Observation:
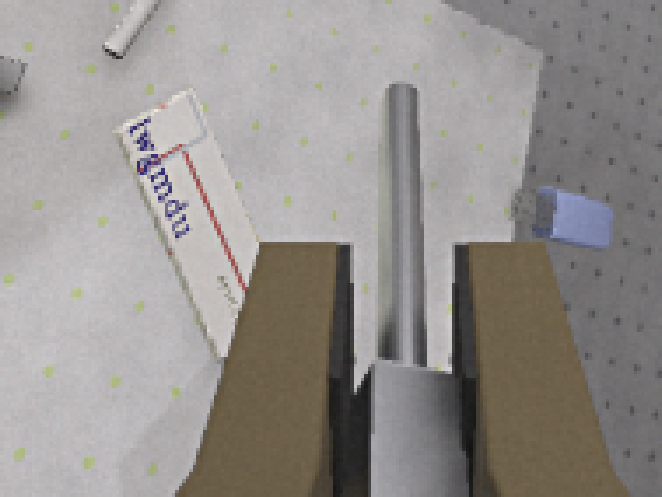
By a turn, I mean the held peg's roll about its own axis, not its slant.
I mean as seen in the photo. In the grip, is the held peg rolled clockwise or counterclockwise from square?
clockwise

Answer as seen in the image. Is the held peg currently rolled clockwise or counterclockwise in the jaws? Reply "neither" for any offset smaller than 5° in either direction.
clockwise

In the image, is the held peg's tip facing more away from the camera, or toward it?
away

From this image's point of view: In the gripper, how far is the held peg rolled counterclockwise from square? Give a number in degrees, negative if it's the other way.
-20

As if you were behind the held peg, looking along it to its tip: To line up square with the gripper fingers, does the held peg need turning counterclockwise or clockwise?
counterclockwise
